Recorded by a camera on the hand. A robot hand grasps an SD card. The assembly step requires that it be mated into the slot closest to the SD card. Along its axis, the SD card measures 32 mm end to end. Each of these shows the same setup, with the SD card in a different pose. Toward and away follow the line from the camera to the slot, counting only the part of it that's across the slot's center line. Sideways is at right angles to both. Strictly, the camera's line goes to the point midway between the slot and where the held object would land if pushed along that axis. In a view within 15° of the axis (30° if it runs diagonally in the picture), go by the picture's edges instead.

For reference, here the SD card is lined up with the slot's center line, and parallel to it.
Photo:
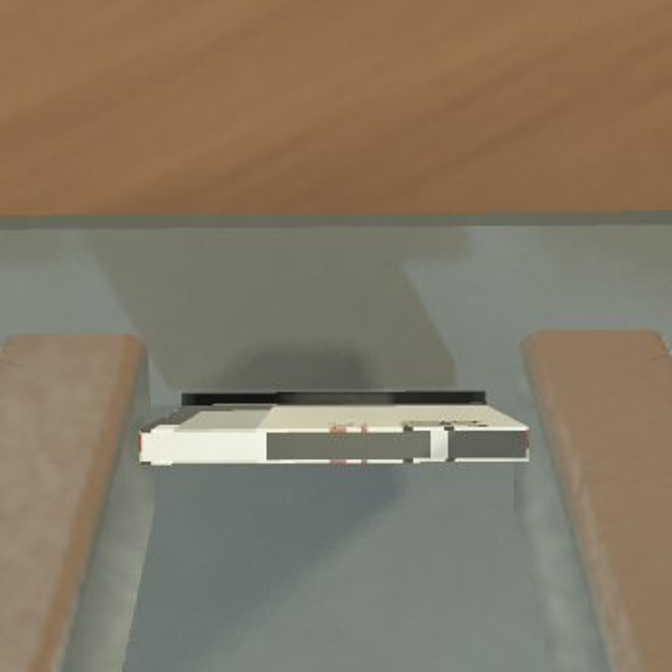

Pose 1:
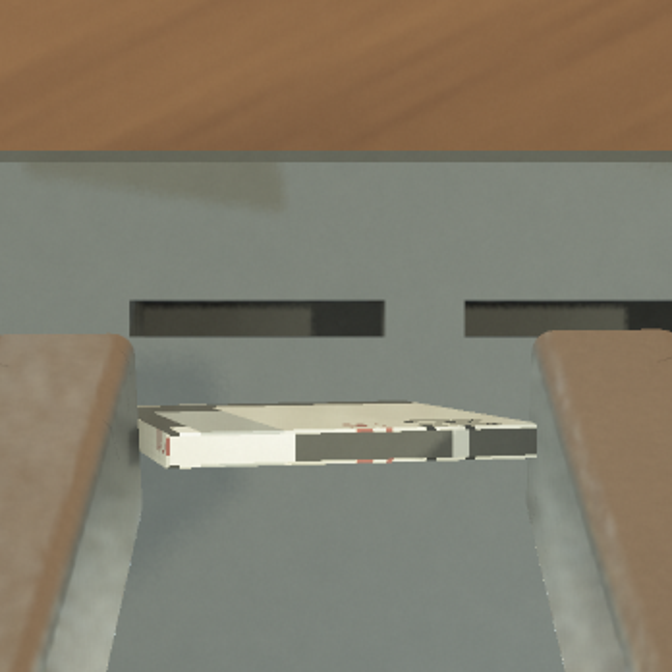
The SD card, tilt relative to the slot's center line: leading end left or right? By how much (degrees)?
left, 14°
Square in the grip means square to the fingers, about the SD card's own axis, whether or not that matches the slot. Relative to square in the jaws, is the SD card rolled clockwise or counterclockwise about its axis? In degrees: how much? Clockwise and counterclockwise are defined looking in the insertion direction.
0°
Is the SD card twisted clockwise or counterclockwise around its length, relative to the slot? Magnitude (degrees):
0°
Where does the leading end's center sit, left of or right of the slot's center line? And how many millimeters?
right, 2 mm
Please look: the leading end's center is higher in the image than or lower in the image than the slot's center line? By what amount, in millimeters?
lower, 8 mm
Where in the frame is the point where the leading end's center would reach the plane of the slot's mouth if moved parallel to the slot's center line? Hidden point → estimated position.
(274, 399)

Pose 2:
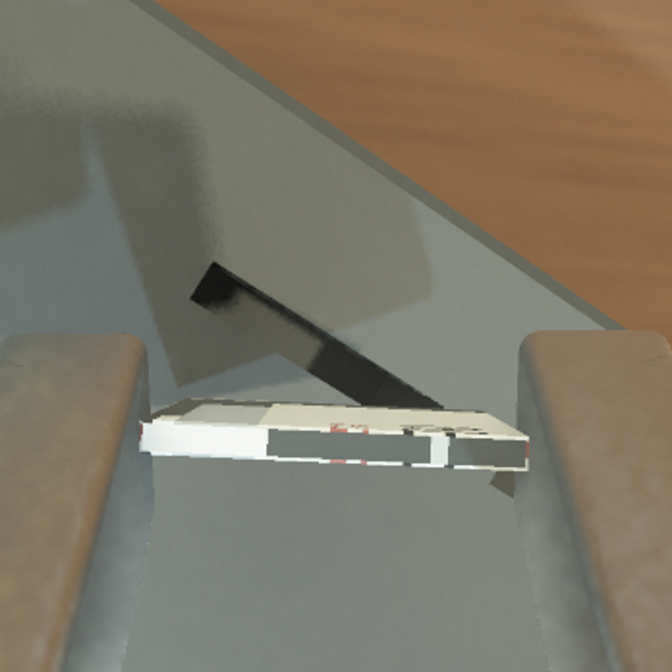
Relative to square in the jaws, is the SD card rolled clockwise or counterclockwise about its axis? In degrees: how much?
clockwise, 3°
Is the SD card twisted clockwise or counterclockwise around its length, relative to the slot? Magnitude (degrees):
counterclockwise, 29°
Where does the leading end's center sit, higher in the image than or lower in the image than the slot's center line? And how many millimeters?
lower, 4 mm
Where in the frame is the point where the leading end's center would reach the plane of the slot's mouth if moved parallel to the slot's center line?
(303, 397)

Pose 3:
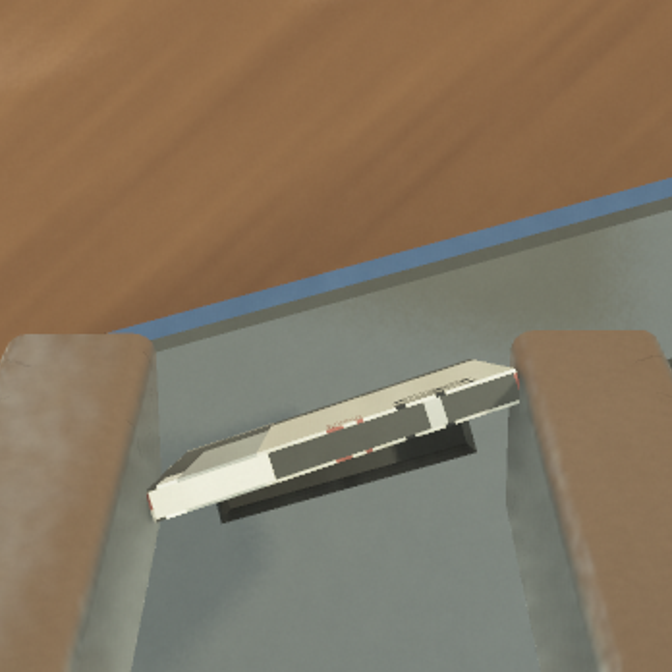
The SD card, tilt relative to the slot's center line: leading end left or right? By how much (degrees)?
0°
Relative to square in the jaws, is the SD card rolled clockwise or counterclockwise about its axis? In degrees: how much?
counterclockwise, 18°
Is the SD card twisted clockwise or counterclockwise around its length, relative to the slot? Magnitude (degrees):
counterclockwise, 3°
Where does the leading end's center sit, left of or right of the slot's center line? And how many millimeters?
left, 1 mm
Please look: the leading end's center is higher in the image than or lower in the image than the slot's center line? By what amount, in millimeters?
higher, 6 mm
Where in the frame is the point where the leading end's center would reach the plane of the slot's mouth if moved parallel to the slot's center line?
(333, 402)

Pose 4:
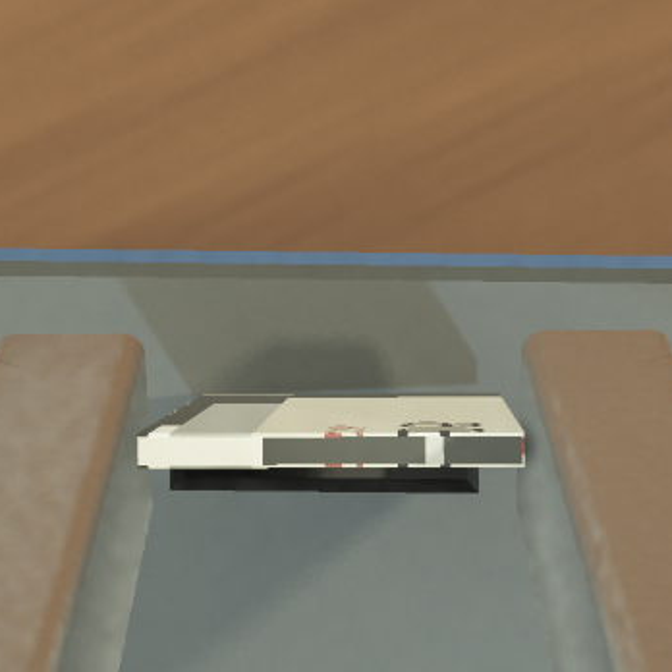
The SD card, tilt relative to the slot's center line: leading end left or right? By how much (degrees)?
right, 3°
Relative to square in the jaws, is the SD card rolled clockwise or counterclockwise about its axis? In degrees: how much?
0°
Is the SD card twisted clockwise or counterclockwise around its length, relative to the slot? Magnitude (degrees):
counterclockwise, 1°
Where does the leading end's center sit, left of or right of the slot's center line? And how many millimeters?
right, 2 mm
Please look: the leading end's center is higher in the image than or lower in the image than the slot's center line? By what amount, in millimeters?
higher, 5 mm
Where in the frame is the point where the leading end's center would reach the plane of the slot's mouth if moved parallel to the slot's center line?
(350, 404)

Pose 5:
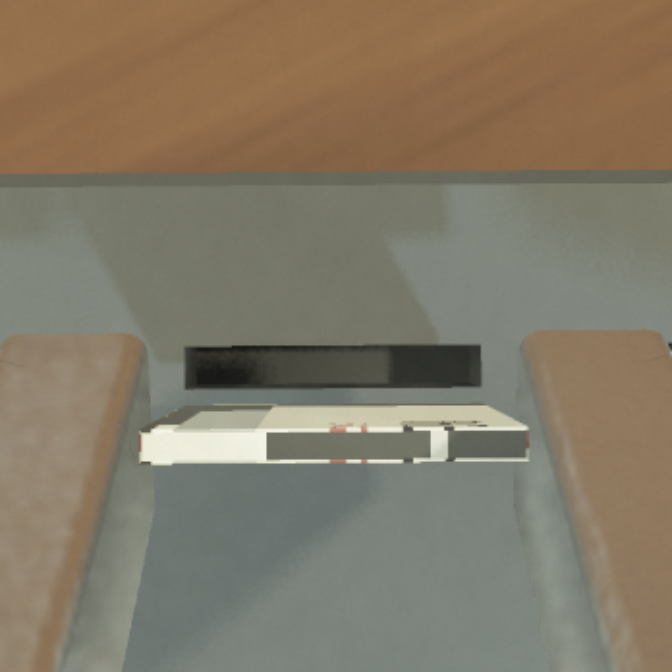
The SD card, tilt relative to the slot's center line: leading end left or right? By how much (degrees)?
0°
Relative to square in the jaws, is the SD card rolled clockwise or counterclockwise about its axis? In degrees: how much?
0°
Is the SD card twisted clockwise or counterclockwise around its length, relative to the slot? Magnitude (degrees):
0°
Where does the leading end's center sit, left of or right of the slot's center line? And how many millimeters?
0 mm
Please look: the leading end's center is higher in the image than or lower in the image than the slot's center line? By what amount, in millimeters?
lower, 4 mm
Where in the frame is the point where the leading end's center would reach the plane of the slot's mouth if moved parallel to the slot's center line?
(333, 412)

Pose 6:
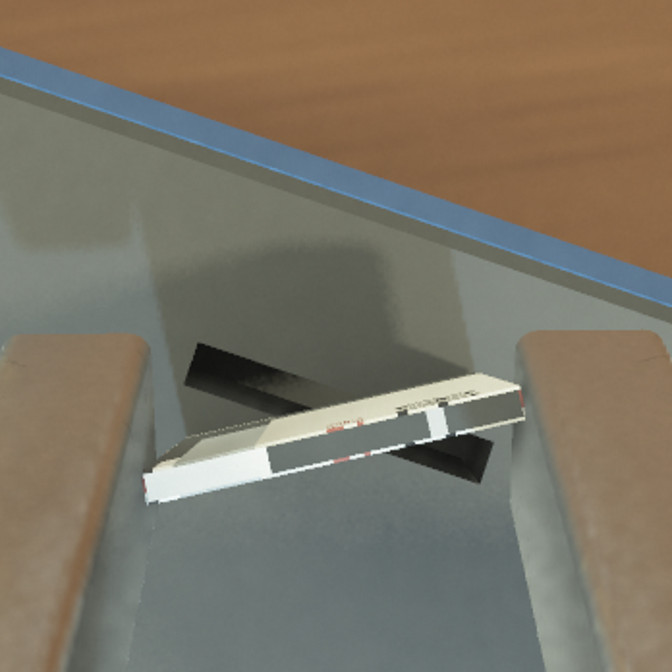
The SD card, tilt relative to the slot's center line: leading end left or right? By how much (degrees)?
right, 3°
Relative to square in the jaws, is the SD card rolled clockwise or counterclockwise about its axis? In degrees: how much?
counterclockwise, 12°
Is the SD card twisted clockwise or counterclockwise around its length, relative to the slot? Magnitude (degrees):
counterclockwise, 31°
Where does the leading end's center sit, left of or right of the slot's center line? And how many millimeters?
0 mm
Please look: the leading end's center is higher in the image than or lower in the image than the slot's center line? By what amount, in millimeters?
0 mm
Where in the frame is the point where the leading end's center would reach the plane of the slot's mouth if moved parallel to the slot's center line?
(333, 416)
